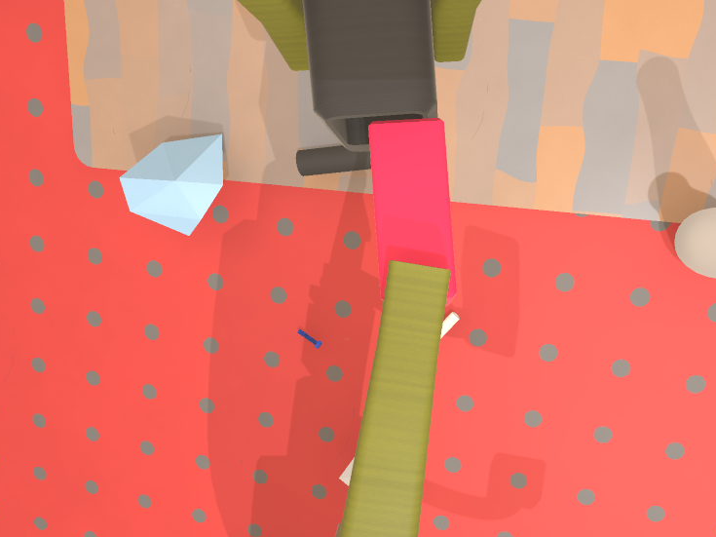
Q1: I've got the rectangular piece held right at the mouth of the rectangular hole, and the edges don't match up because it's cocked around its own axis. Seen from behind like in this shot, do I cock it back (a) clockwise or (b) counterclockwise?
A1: b
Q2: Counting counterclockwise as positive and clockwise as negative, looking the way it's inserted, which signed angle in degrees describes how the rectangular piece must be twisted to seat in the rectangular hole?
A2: 3°
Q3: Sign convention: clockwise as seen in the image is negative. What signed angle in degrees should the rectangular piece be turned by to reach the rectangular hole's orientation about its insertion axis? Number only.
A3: 3
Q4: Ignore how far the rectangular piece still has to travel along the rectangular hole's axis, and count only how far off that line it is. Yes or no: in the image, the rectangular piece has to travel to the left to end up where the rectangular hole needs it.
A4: Yes
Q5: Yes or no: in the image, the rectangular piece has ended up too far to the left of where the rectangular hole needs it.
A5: No
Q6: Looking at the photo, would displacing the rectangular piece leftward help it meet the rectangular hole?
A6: Yes
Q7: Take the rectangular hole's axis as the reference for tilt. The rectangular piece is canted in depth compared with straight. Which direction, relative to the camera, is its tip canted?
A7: Away from the camera
